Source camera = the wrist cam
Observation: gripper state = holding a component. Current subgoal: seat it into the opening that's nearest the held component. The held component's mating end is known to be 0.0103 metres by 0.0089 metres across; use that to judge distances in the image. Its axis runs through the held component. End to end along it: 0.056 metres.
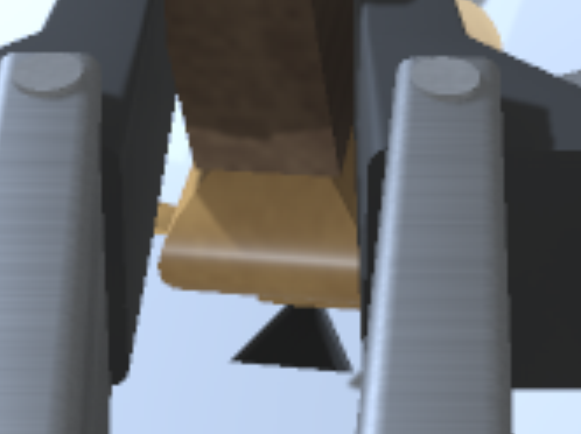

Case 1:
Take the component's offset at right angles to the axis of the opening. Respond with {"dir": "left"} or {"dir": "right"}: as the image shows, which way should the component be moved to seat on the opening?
{"dir": "left"}
